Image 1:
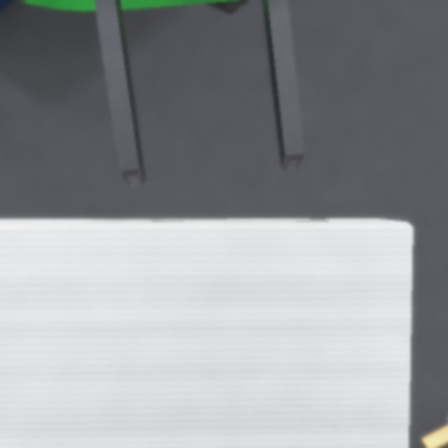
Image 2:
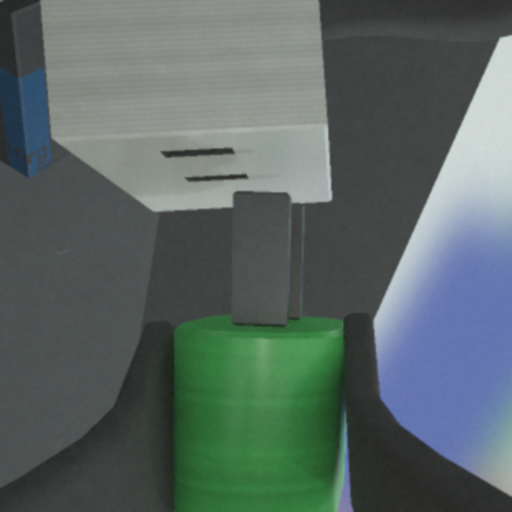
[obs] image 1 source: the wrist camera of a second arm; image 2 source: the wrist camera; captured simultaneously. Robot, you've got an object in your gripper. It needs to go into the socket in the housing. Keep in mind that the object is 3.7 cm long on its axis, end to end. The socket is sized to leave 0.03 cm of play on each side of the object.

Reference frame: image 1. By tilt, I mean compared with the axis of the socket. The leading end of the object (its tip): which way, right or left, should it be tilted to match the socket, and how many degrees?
Left, 5°

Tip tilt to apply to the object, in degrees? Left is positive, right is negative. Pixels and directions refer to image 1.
+5°

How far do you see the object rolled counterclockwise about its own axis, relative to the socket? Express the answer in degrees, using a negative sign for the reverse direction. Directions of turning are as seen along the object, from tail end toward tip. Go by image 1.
4

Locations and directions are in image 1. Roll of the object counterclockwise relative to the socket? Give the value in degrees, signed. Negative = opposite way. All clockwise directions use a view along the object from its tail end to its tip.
4

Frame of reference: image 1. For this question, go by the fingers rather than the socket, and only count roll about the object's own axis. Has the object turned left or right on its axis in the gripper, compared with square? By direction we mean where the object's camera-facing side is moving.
right

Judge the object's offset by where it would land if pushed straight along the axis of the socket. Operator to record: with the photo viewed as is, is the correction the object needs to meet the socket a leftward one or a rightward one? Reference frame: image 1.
Rightward

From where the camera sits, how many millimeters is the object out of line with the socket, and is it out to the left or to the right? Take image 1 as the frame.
2.0 mm, to the left

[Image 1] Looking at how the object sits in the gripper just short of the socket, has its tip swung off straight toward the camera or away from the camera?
Its tip has swung 6° toward the camera.

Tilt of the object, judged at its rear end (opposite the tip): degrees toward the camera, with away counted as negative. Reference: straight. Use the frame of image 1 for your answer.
-6°

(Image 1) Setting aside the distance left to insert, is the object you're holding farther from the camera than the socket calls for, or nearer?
Nearer

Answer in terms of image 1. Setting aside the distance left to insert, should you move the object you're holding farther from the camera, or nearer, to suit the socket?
Farther
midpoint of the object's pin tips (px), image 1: (214, 173)
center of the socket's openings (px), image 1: (239, 220)
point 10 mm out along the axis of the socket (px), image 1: (235, 97)
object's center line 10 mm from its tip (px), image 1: (196, 38)
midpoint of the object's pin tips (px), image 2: (271, 197)
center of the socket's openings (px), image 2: (208, 166)
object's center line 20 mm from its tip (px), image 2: (268, 362)
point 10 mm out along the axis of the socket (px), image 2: (214, 251)
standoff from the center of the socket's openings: 3.7 mm
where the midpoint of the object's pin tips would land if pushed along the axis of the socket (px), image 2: (269, 166)
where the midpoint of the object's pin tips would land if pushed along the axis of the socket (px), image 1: (216, 221)
